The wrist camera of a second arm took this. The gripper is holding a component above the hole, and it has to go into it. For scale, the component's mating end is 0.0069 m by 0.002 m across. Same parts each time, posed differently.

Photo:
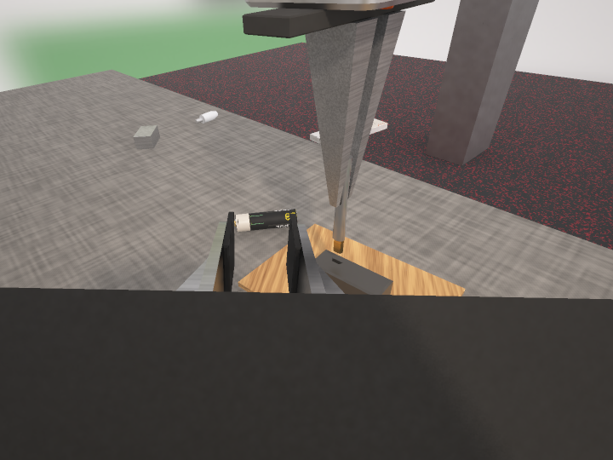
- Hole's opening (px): [336, 261]
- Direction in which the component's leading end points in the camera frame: [0.05, 0.78, 0.62]

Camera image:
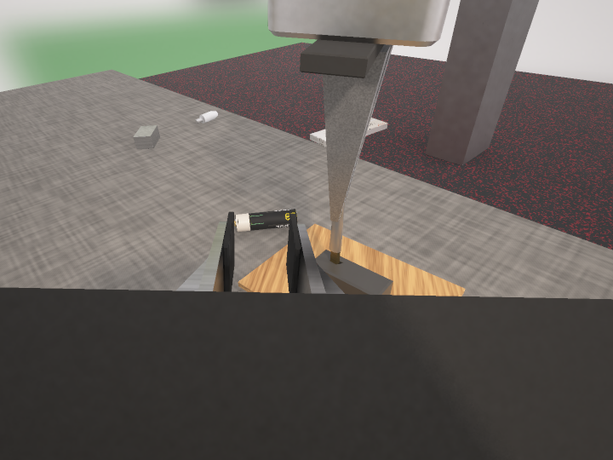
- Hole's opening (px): [336, 261]
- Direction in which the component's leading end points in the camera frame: [0.05, 0.77, 0.64]

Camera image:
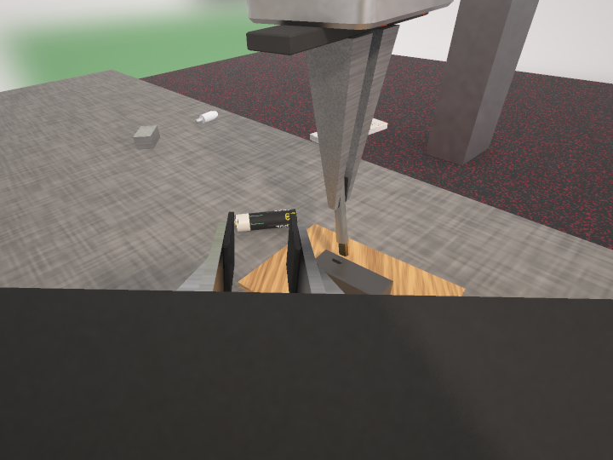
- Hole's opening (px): [336, 261]
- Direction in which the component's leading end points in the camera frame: [0.16, 0.83, 0.54]

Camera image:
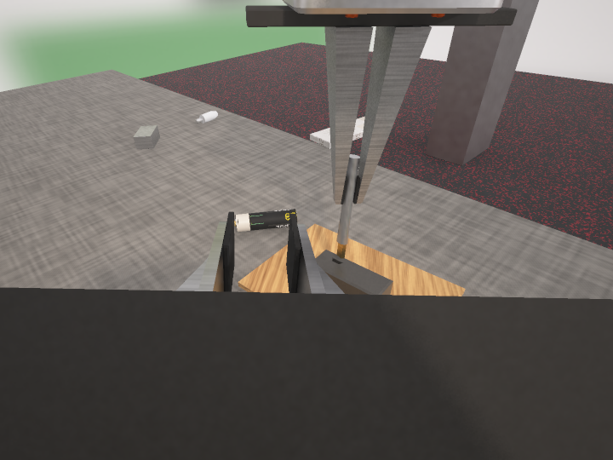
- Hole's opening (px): [336, 261]
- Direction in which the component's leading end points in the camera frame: [-0.02, 0.86, 0.51]

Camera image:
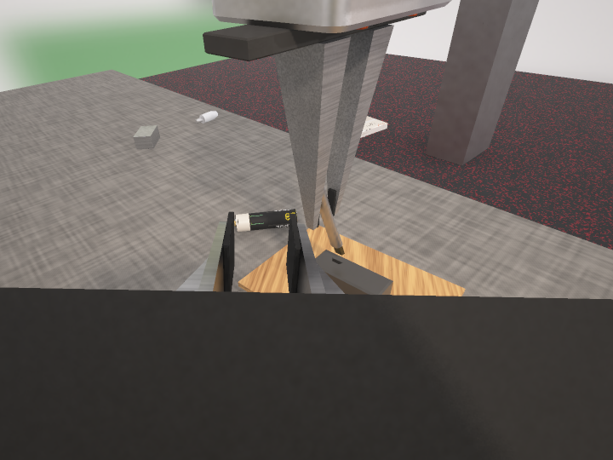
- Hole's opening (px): [336, 261]
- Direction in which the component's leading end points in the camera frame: [0.33, 0.53, 0.78]

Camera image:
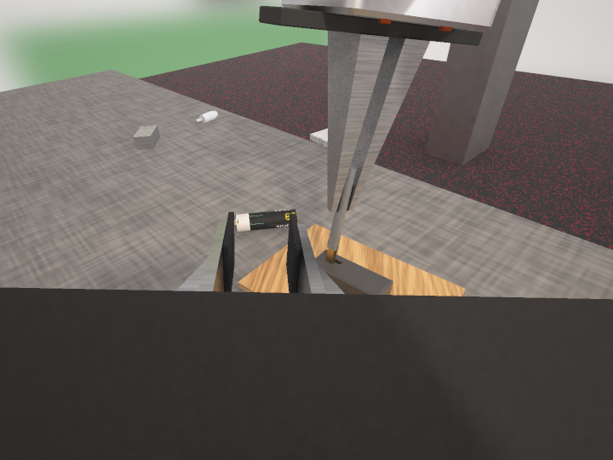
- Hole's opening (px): [336, 261]
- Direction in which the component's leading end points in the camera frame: [-0.09, 0.84, 0.54]

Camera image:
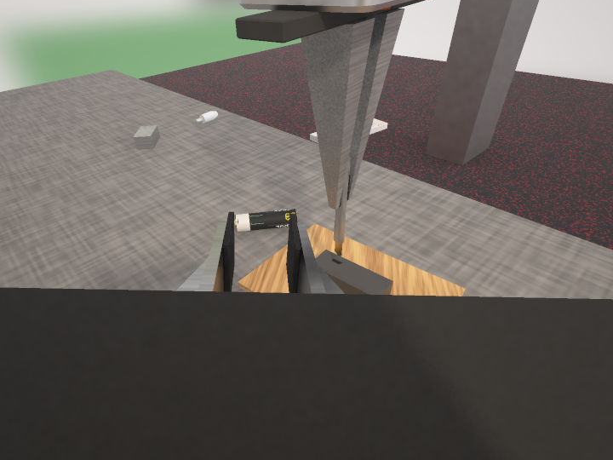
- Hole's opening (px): [336, 261]
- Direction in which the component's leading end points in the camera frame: [0.06, 0.77, 0.63]
